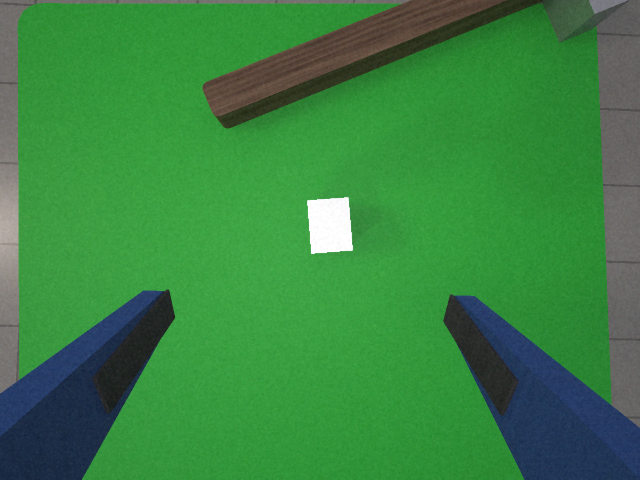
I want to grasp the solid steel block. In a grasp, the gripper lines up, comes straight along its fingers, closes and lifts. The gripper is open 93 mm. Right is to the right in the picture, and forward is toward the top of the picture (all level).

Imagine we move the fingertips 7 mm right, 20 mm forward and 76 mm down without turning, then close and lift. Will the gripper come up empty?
No.
